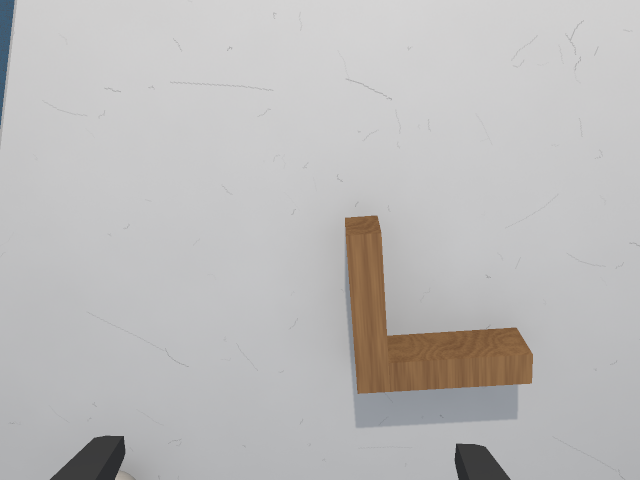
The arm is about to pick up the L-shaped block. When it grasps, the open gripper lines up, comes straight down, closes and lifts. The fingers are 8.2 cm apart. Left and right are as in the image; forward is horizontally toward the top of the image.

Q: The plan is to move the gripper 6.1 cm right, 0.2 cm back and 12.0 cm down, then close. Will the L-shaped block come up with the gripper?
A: No.
